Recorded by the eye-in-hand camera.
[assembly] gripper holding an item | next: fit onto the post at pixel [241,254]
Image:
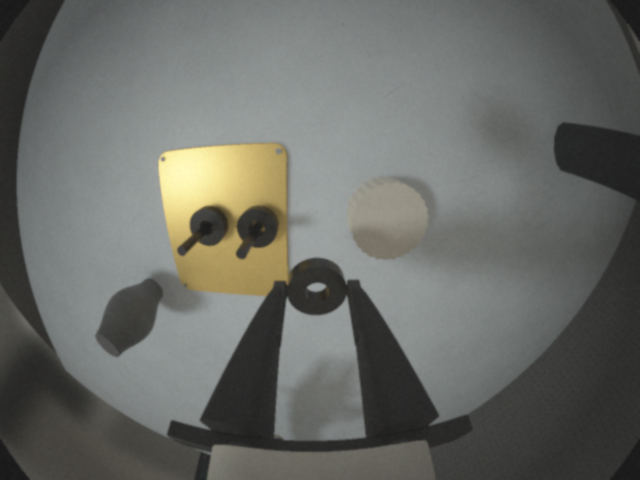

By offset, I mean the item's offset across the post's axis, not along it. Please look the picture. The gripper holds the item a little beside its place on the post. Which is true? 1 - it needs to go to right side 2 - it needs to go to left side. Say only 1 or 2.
2
